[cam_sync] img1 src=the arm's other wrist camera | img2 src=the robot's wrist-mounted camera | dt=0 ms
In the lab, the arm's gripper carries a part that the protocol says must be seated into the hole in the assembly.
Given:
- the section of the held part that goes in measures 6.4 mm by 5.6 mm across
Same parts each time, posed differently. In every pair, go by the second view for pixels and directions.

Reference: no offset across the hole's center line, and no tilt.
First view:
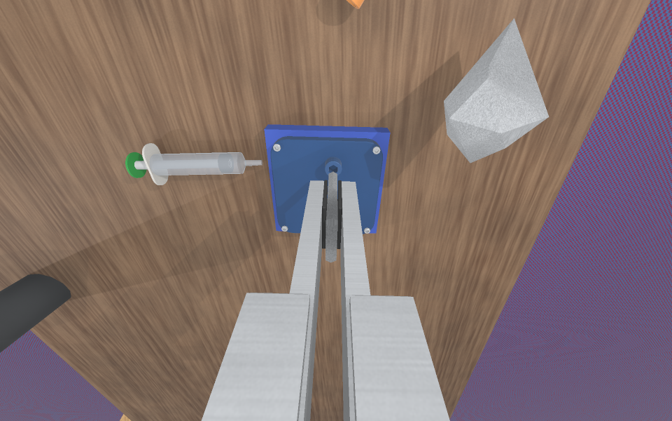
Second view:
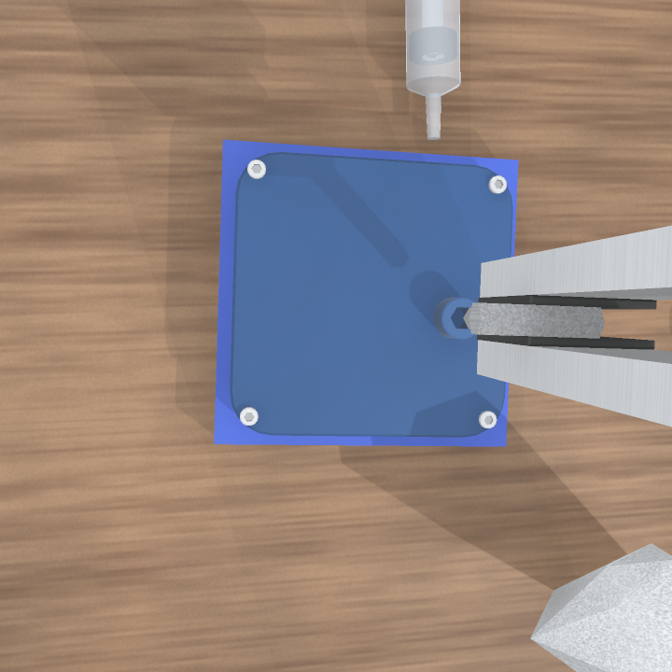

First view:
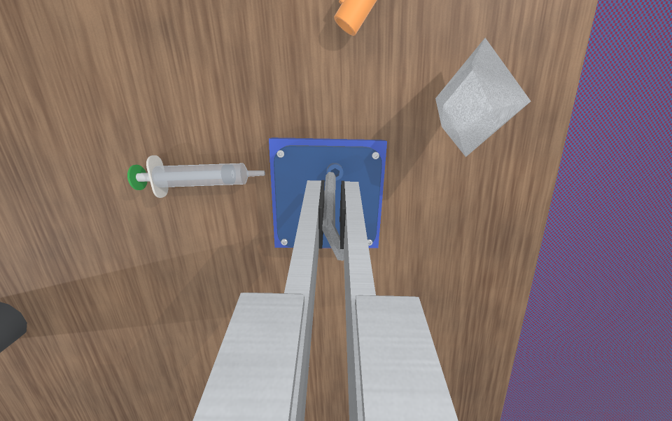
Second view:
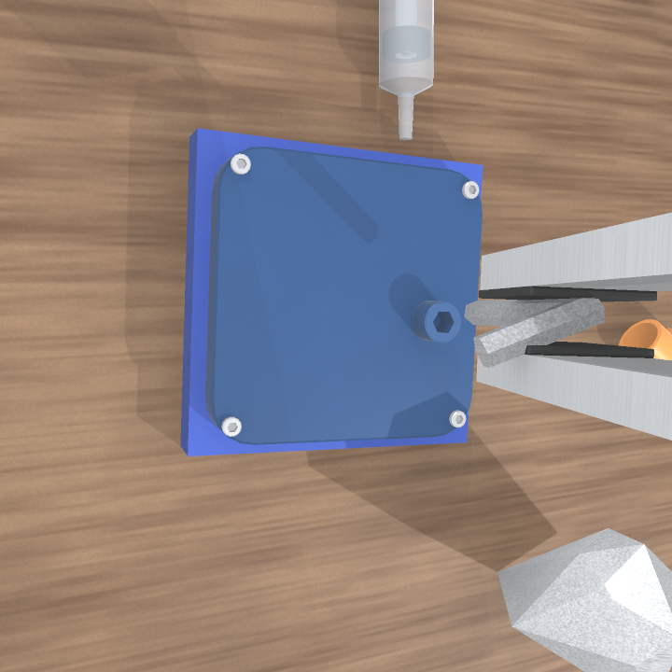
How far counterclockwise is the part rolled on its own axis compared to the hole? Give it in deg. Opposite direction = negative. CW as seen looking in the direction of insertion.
22.6

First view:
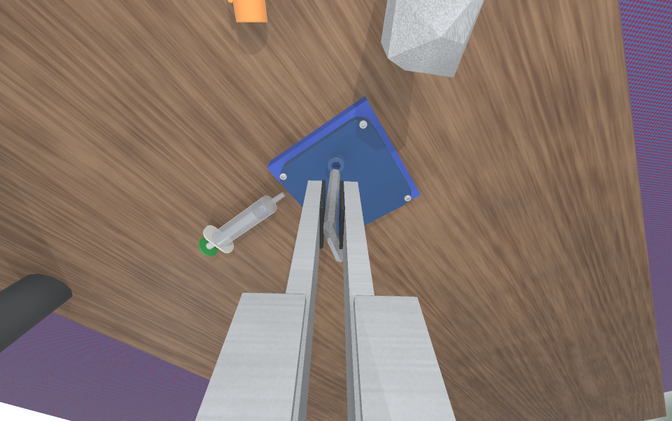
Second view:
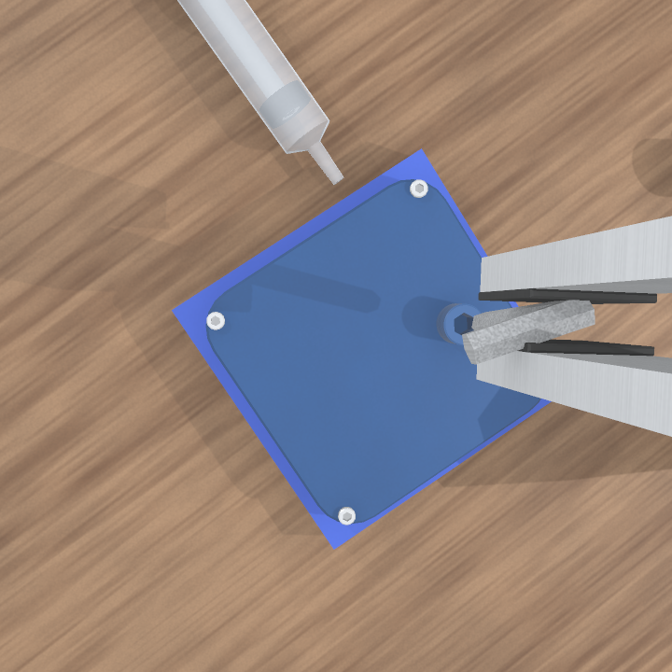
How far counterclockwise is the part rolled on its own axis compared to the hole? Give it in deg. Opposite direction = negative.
-15.1

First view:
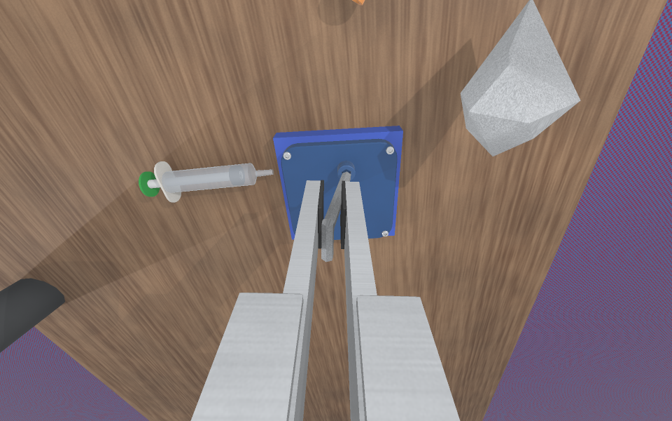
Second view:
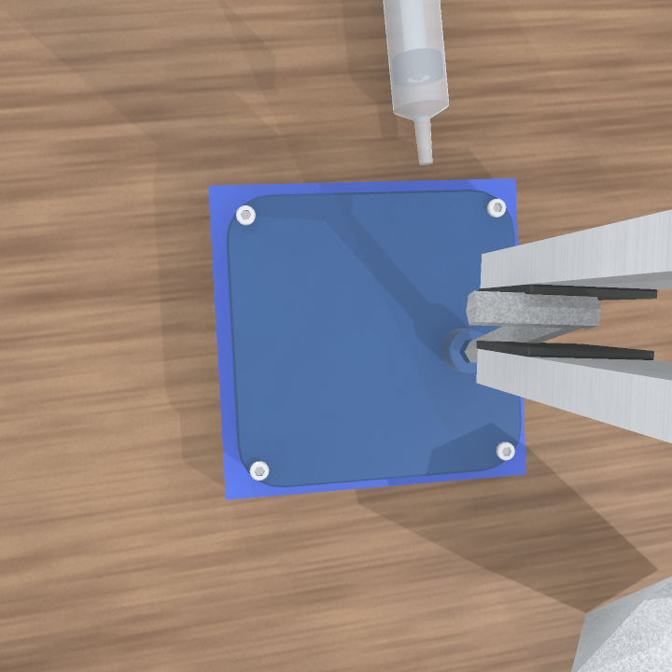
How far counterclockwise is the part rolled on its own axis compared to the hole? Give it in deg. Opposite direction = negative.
-4.8

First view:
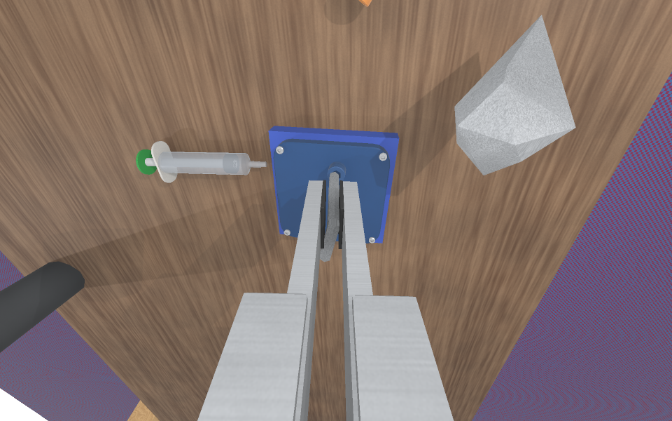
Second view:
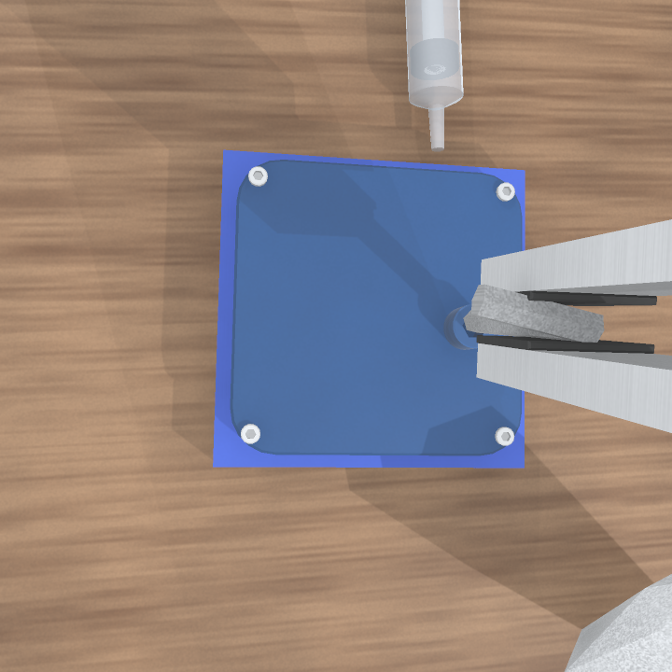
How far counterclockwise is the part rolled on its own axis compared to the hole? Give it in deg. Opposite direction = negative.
-11.7

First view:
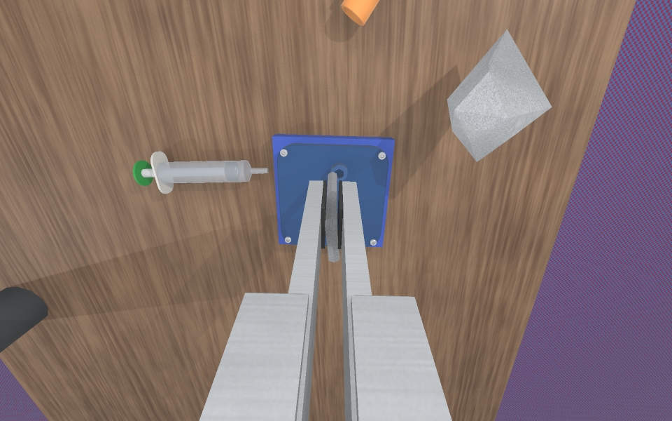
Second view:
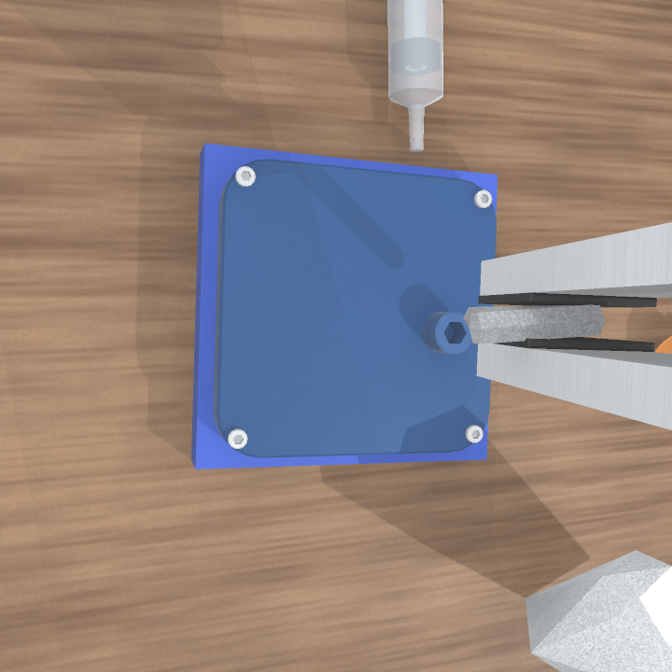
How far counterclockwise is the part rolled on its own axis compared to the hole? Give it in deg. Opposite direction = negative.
5.7
